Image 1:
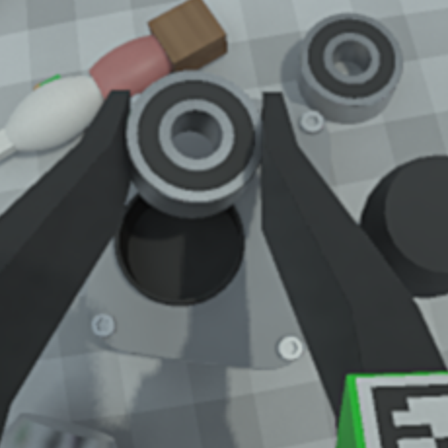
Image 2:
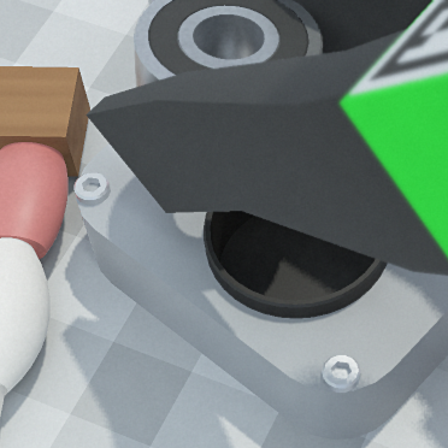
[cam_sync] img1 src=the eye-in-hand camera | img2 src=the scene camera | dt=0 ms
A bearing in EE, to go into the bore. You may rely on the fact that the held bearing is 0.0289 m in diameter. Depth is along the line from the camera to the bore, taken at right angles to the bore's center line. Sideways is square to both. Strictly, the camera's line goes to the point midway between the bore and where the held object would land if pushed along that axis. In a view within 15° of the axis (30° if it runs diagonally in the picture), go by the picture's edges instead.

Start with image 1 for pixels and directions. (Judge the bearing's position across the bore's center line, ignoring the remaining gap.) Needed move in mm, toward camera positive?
13 mm

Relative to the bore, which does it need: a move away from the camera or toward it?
toward

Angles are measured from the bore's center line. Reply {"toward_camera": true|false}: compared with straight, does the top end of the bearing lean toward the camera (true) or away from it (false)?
{"toward_camera": true}

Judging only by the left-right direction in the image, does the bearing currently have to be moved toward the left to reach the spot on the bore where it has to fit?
Yes

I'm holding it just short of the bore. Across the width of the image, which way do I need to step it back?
To the left.

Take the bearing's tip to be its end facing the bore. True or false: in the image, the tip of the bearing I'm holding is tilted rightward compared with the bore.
False
